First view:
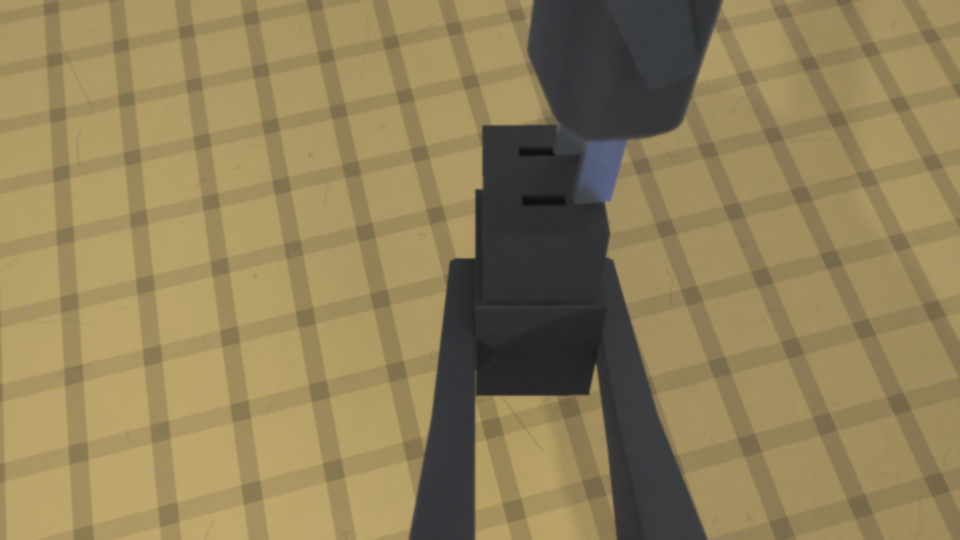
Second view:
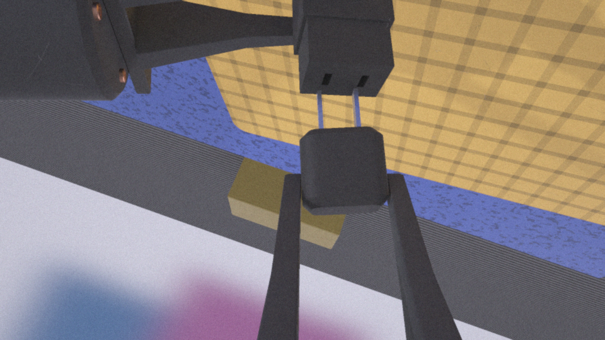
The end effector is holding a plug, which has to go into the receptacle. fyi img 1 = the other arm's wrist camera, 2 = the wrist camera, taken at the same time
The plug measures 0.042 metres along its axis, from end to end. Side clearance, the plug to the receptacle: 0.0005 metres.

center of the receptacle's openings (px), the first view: (541, 175)
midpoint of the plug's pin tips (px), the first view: (580, 176)
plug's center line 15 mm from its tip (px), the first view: (597, 101)
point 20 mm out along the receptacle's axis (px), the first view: (549, 75)
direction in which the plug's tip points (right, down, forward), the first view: [-0.07, 0.68, 0.73]
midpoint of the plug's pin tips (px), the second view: (336, 92)
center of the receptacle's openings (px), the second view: (344, 80)
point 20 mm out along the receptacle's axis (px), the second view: (348, 133)
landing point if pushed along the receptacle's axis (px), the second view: (336, 90)
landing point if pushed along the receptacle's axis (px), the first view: (580, 180)

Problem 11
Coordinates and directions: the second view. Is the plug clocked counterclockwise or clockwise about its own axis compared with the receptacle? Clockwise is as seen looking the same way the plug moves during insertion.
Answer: counterclockwise

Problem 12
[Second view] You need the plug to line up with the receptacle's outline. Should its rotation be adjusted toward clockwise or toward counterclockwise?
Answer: It should be adjusted toward clockwise.

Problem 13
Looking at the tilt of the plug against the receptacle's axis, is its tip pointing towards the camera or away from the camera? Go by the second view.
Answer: towards

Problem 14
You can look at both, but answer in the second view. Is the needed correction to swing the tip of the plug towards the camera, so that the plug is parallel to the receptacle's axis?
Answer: no

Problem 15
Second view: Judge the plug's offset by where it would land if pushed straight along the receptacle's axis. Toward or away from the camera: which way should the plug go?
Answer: Toward the camera

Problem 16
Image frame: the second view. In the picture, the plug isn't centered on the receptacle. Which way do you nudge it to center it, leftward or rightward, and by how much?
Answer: Rightward, 3.1 mm
